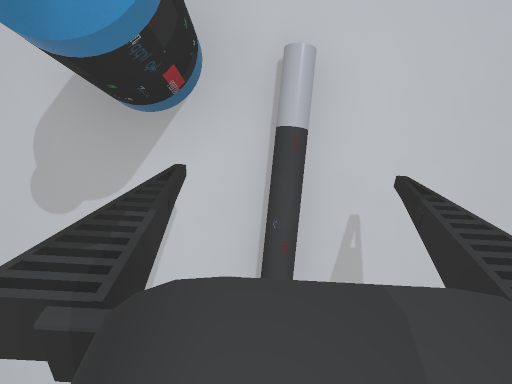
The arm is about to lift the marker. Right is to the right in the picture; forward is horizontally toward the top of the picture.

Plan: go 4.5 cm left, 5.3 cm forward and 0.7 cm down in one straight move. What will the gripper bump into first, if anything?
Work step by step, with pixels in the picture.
Path of the gripper's tip: (290, 175) to (188, 56)
Height above the table: 3.4 cm to 2.7 cm
After 4.0 cm, a finger hits the bottle at (120, 94).
Answer: The bottle
